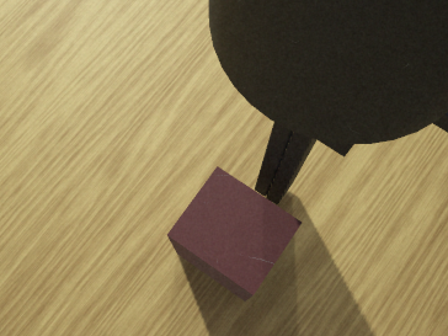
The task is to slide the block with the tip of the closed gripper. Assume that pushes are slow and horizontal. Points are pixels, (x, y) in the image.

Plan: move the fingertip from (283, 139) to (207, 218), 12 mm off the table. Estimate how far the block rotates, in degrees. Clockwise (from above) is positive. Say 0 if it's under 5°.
-32
